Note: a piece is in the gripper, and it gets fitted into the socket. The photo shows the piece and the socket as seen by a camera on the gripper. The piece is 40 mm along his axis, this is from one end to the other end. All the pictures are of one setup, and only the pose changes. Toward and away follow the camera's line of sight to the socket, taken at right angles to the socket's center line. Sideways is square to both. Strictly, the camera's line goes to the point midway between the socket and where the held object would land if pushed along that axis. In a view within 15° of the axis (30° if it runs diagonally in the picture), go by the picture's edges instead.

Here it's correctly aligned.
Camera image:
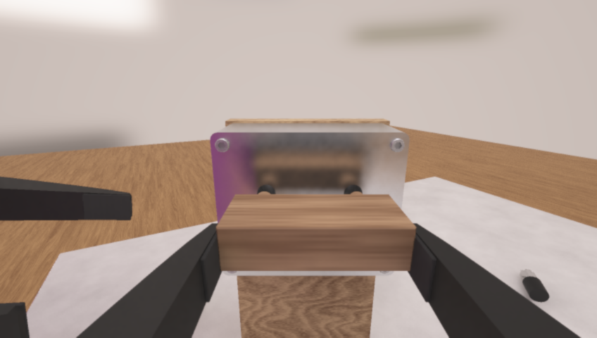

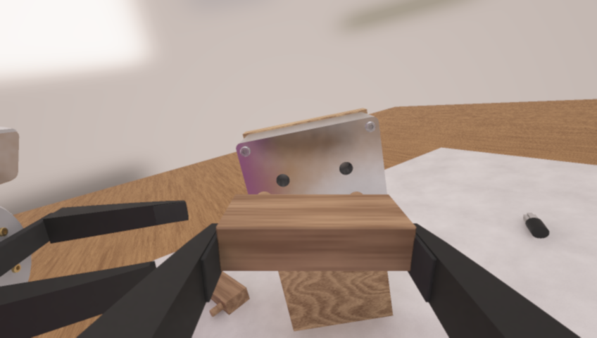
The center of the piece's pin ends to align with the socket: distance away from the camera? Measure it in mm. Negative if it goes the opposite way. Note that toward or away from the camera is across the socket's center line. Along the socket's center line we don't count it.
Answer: +6

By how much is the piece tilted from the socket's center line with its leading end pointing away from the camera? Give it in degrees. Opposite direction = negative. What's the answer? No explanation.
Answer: 0

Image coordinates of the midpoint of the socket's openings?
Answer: (314, 174)

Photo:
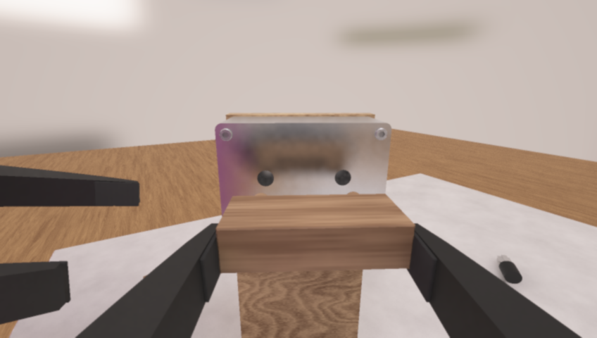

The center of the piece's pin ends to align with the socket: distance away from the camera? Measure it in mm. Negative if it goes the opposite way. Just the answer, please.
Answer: -2

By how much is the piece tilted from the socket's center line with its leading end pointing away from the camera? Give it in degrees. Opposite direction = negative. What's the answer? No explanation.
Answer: +1

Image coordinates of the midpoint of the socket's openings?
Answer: (304, 178)

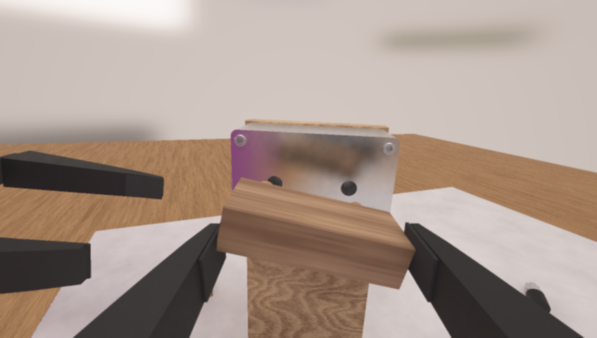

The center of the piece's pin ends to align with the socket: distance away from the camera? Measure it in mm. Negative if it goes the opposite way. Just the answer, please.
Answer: +4

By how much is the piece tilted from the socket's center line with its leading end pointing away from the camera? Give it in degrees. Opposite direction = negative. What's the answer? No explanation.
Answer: 0

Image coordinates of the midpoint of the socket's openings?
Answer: (311, 186)

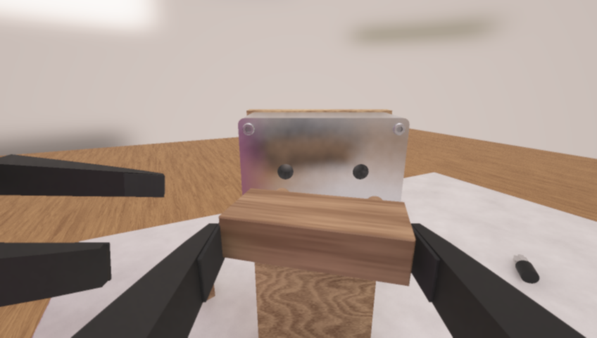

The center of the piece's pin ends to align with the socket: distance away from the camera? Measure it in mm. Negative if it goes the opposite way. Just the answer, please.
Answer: -3

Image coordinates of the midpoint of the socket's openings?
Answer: (323, 171)

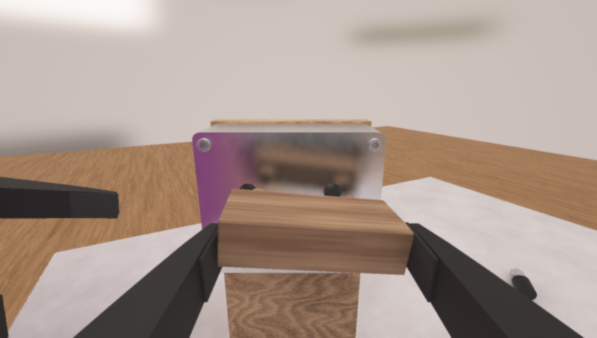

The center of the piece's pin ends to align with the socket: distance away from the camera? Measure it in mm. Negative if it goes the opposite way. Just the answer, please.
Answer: +1

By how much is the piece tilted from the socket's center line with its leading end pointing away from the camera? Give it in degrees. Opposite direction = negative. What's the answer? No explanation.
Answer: 0

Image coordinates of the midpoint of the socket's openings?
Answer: (290, 192)

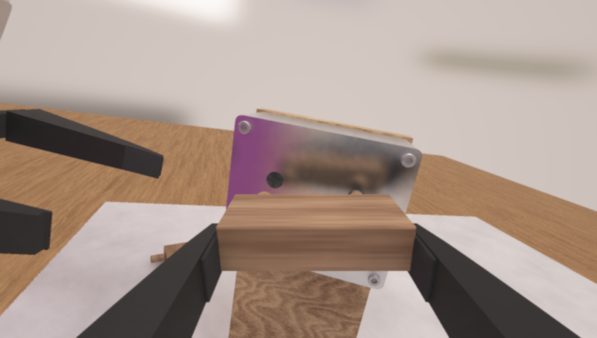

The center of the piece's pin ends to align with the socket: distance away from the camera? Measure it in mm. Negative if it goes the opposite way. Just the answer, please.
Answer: 0

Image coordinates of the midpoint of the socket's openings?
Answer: (314, 189)

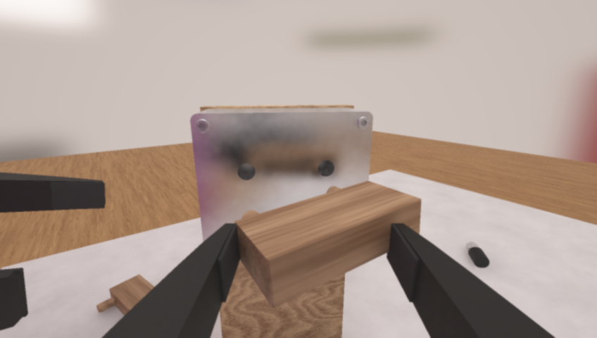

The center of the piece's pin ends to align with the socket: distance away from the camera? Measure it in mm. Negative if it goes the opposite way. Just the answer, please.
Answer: -8

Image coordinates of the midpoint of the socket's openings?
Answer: (287, 170)
